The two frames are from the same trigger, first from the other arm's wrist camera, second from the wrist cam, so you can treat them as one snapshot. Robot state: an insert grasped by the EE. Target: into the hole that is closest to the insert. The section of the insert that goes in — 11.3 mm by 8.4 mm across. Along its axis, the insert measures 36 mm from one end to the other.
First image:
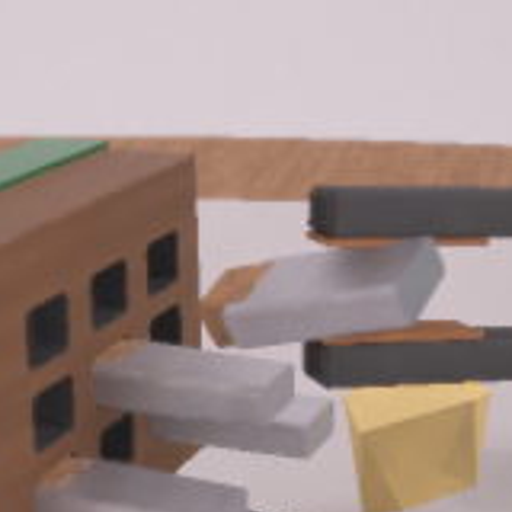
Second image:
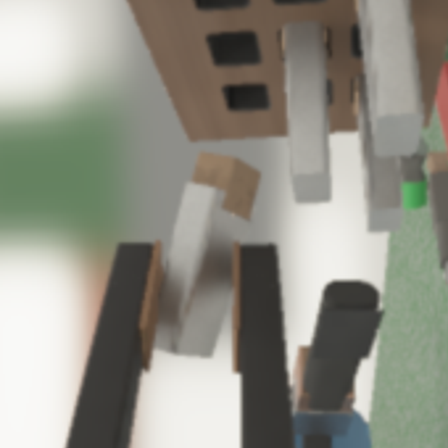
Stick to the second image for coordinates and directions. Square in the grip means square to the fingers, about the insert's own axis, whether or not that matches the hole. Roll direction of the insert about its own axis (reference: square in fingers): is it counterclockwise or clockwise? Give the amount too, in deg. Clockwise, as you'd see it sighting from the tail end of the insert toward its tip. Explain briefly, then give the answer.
Across its tip, its midline runs from (213, 159) to (249, 165)
Square in the fingers, that would run from (210, 156) to (251, 167)
So it's rolled about 28° counterclockwise
=> 28° counterclockwise
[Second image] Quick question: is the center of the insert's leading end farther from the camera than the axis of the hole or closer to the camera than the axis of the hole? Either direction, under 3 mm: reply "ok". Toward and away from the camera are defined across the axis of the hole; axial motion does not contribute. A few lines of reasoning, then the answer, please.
The second image: tip at (231, 162), hole at (234, 49)
The first image: tip at (221, 308), hole at (110, 294)
Let g be the gap along the axis, d the offset away from the second image's camera, and s the offset to the right in the second image
s ≈ -0.6 mm
In the second image it looks 20.8 mm out along the axis: 0.85 g + 0.53 d = 20.8
In the first image it looks 17.6 mm out along the axis: 0.88 g - 0.46 d + 0.09 s = 17.6
Solving: g = 22.1 mm, d = 3.8 mm
=> Farther
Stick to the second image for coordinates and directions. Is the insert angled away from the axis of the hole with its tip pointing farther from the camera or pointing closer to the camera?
Closer
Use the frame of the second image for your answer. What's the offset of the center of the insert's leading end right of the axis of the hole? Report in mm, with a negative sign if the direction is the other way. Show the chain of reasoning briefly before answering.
Tip at (231, 162), hole at (234, 49)
Gap along the axis ≈ 22.1 mm
Pushed straight in, it lands at (231, 60)
Its miss has a component of 3.1 px left
Scale that way ≈ 5.07 px/mm
Offset = 3.1 / 5.07 = 0.6 mm
=> -0.6
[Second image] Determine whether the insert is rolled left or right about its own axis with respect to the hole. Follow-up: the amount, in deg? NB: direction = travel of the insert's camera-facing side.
18° left
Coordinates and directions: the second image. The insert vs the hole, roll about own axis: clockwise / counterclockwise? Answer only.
Counterclockwise
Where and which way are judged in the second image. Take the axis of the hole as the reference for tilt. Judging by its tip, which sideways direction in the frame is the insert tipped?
Right
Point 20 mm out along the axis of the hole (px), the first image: (219, 307)
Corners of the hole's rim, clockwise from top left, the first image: (90, 278), (125, 258), (128, 310), (93, 332)
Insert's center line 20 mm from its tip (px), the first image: (326, 293)
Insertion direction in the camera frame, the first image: [-0.87, -0.13, 0.47]
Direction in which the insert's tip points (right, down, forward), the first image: [-0.72, 0.07, 0.69]
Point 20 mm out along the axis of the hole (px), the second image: (234, 142)
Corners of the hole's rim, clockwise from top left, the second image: (206, 34), (254, 30), (261, 64), (216, 67)
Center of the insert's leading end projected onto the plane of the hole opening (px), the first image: (98, 294)
